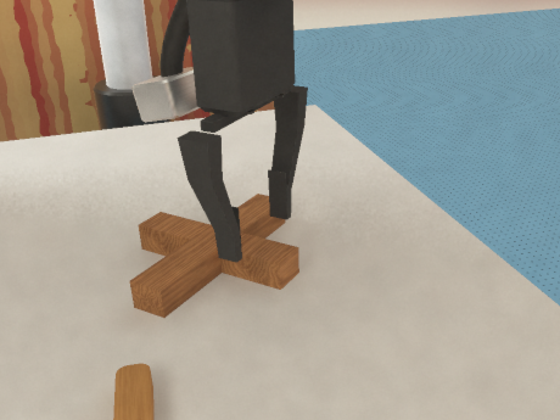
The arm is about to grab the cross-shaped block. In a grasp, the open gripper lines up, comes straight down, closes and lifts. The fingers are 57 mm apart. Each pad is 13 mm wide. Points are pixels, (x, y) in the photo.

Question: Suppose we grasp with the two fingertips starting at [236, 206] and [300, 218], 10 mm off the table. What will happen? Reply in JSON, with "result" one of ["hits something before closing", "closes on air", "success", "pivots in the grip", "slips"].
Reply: {"result": "success"}
